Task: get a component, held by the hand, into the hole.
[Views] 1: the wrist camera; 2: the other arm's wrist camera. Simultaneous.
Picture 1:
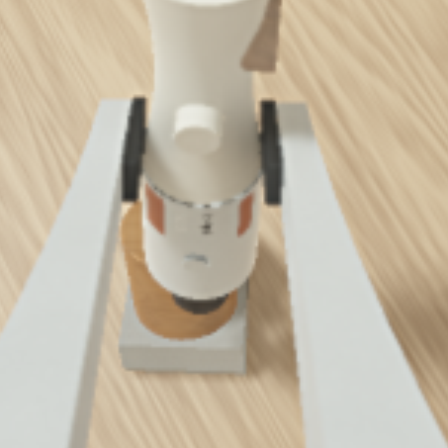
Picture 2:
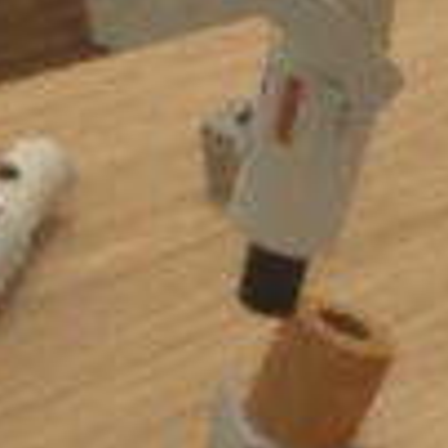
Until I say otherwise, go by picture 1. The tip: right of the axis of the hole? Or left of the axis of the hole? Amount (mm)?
right, 3 mm
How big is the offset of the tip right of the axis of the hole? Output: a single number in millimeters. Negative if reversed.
3
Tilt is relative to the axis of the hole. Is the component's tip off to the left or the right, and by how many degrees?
The left, 4°
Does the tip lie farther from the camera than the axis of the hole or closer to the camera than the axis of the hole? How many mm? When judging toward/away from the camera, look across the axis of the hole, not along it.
closer, 19 mm
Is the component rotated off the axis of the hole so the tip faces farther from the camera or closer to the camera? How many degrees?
farther, 11°
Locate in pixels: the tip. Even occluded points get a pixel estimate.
[199, 290]
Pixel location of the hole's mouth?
[175, 225]
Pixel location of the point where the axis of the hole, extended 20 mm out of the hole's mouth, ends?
[166, 155]
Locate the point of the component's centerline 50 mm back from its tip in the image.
[202, 135]
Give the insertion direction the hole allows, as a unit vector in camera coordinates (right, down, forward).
[0.07, 0.75, 0.66]
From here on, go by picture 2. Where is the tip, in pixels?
[266, 303]
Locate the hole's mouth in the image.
[344, 324]
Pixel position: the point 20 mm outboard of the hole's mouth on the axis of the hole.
[387, 230]
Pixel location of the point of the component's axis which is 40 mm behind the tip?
[321, 92]
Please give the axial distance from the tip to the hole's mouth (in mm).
1 mm
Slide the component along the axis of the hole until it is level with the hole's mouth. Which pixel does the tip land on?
[263, 309]
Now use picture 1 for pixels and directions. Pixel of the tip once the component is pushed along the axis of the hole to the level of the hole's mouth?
[200, 294]
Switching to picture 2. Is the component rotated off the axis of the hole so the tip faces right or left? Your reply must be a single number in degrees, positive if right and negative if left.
8
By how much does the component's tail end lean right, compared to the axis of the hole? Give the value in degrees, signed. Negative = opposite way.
-8
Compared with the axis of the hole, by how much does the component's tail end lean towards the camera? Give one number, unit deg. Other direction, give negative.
9
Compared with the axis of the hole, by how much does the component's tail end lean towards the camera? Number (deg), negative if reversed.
9
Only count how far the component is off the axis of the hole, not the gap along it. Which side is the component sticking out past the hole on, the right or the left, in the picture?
left
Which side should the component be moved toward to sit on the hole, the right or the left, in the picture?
right
